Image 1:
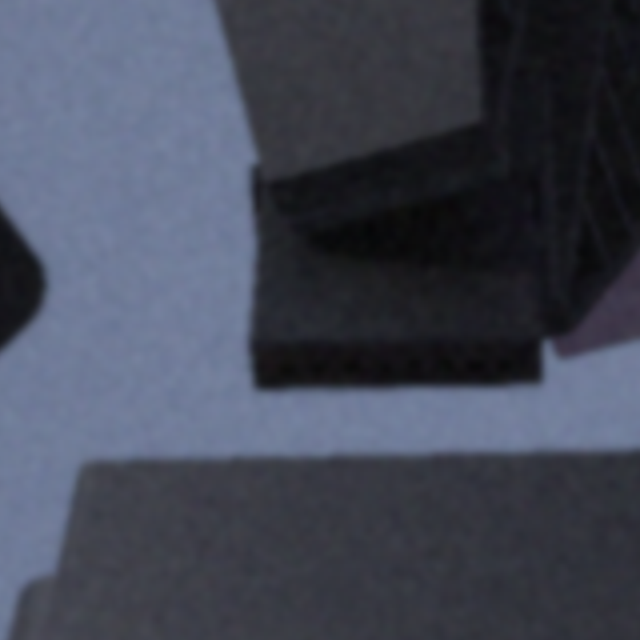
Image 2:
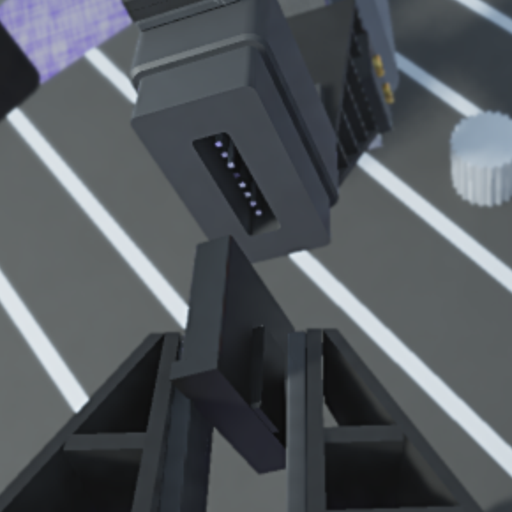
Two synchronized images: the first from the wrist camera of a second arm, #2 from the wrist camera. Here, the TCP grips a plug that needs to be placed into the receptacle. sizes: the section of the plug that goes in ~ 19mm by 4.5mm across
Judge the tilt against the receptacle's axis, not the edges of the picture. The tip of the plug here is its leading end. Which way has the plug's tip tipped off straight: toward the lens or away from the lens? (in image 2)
Away from the lens, by 2°.

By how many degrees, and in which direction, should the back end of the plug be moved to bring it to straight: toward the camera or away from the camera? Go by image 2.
2°, away from the camera

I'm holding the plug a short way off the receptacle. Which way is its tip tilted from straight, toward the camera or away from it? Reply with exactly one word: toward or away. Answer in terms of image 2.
away

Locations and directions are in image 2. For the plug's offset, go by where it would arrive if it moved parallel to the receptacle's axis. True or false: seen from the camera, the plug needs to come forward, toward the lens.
False

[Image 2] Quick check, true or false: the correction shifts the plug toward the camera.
False

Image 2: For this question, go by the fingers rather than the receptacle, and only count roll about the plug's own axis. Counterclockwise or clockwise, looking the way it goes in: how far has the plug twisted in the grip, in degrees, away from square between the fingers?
counterclockwise, 20 degrees

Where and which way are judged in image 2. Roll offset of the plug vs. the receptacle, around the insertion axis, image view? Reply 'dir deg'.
ccw 2

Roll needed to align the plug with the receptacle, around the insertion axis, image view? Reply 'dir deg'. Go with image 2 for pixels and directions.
cw 2

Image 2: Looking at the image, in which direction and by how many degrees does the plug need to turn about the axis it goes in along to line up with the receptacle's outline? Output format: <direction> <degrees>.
clockwise 2

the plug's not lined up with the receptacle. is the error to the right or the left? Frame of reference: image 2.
to the right
